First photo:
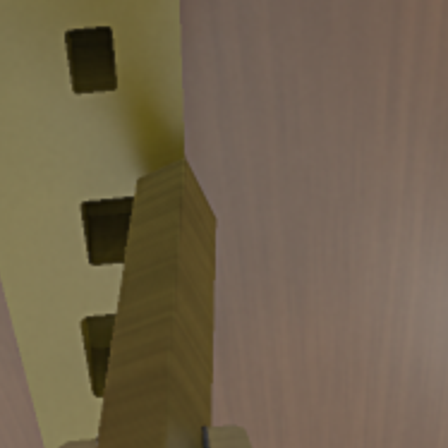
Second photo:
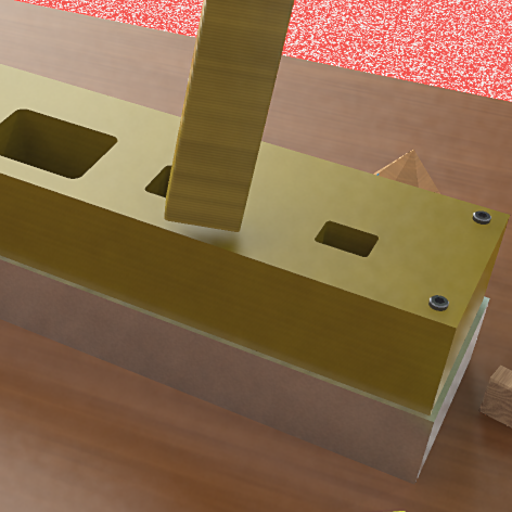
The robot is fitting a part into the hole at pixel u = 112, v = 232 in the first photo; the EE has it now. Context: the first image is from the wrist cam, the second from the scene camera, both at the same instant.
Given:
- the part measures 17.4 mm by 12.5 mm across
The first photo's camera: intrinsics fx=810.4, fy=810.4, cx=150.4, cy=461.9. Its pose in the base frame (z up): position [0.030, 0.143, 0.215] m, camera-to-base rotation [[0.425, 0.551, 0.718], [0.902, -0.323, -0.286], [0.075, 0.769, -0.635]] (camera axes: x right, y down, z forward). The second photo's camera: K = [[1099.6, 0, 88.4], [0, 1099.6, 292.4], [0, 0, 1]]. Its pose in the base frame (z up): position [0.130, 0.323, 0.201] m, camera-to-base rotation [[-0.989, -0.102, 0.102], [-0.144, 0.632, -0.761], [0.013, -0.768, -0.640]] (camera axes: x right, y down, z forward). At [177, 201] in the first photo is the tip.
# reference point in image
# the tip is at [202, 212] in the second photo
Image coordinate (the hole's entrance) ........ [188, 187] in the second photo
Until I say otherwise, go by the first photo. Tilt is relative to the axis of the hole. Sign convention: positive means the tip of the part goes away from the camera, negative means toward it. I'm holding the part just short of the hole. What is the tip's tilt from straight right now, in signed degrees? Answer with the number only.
3
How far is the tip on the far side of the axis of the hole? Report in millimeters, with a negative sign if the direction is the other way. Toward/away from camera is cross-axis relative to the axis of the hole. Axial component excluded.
-10.1
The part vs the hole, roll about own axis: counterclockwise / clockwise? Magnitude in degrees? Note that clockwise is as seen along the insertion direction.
23° counterclockwise
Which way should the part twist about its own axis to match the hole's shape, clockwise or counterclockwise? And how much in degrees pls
23° clockwise
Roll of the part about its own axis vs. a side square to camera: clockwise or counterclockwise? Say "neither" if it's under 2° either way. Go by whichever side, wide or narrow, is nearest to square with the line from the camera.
counterclockwise
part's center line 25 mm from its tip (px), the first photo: [171, 265]
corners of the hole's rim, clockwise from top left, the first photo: [79, 201], [137, 195], [143, 261], [89, 266]
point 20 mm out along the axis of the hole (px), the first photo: [116, 284]
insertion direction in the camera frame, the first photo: [-0.07, -0.77, 0.63]
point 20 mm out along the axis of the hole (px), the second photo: [194, 117]
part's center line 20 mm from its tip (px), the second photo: [219, 134]
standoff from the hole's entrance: 5.9 mm
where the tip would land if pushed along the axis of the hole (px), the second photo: [200, 233]
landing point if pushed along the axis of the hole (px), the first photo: [174, 186]
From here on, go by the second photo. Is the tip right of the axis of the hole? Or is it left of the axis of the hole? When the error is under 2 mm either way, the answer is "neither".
right
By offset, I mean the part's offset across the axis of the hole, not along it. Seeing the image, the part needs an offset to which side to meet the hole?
The left
